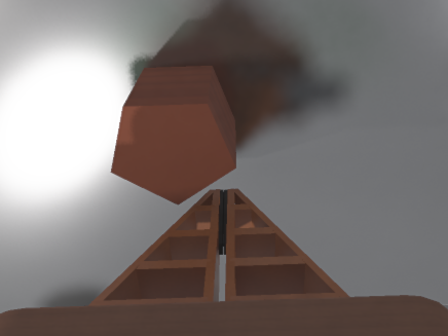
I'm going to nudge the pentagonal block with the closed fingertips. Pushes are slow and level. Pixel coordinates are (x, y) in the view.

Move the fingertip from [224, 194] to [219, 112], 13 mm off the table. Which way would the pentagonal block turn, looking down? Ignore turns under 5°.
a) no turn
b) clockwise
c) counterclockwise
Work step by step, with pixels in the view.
In the view, it goes mostly up.
The center of mass is at [177, 128].
The push's line passes right of the center of mass.
Pushing up, right of the center of mass, turns it counterclockwise.
Answer: c
